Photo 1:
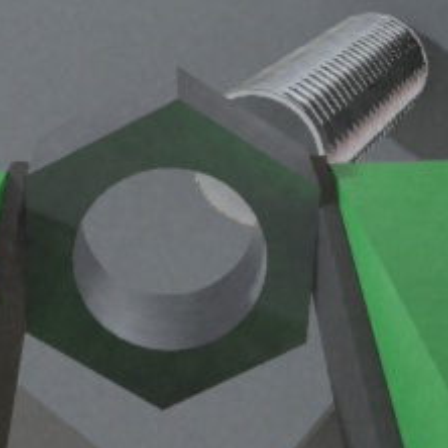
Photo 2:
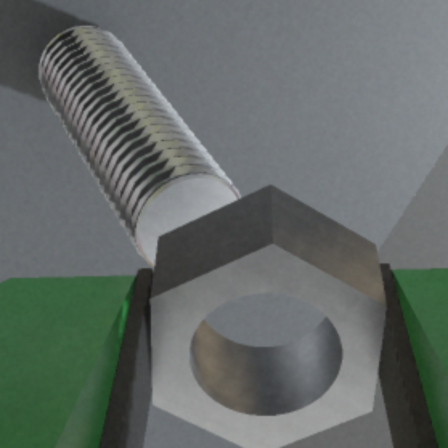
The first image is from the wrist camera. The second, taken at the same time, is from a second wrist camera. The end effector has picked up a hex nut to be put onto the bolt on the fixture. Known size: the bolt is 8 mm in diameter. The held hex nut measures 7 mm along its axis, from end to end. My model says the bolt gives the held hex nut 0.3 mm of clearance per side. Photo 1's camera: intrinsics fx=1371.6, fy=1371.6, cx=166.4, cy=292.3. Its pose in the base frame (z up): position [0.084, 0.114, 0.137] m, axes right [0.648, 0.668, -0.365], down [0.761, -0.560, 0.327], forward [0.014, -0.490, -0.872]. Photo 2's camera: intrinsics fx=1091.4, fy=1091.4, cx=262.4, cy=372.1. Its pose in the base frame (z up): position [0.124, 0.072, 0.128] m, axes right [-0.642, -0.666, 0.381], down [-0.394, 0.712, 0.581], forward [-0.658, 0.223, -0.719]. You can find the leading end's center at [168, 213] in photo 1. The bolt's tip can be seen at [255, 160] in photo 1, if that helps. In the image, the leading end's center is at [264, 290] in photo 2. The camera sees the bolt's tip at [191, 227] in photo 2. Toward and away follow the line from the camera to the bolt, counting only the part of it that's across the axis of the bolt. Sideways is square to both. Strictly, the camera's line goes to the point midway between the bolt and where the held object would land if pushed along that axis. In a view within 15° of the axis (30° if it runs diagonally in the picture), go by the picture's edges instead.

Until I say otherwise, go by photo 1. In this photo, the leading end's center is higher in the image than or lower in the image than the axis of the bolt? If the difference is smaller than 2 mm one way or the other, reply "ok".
ok
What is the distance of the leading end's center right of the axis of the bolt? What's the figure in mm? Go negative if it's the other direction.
-1.4
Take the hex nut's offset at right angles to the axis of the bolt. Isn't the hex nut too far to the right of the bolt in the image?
No
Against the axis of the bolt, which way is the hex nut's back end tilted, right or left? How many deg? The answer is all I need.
Right, 22 degrees
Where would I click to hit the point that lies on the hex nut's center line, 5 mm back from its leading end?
[169, 247]
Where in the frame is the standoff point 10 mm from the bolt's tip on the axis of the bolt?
[191, 211]
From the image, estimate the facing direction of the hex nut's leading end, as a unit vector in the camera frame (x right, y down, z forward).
[-0.01, -0.37, 0.93]
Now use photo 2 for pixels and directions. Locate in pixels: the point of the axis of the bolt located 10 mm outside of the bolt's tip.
[246, 307]
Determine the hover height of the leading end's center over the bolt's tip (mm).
9.3 mm
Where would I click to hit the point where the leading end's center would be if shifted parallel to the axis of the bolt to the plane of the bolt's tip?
[211, 217]
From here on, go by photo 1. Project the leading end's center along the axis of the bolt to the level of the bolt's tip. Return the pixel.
[230, 166]
